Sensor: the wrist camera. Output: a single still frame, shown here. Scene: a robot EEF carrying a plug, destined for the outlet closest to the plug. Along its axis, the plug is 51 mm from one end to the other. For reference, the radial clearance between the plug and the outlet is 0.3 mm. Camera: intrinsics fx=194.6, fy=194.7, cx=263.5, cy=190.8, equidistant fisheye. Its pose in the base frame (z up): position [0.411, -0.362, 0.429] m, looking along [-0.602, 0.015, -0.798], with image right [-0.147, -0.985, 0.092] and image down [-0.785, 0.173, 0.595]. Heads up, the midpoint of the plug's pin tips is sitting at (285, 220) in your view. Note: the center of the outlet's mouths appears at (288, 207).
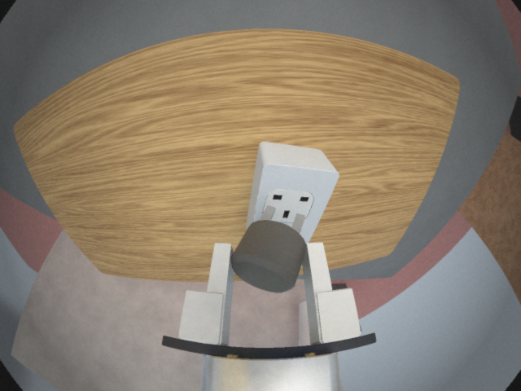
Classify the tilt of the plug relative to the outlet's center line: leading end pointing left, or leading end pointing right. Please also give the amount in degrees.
27° right
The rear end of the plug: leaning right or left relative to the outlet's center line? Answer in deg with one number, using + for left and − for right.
27
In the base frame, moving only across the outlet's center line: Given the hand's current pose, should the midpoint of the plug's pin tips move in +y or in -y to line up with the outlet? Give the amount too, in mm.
5.0 mm -y
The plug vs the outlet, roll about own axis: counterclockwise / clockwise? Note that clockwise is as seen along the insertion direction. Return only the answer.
counterclockwise
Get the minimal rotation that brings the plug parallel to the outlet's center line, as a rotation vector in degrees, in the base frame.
[27, 0, 0]
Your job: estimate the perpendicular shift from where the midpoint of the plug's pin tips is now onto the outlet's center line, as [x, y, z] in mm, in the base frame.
[-0.1, -5.0, 0.0]
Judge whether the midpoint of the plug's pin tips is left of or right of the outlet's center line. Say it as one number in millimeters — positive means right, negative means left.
-5.0
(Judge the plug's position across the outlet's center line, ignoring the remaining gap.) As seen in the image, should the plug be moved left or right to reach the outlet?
Right
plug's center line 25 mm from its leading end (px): (273, 246)
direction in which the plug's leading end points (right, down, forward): [0.36, -0.60, 0.71]
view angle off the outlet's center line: 43°
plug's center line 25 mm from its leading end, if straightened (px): (291, 246)
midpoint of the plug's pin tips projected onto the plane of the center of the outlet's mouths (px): (282, 208)
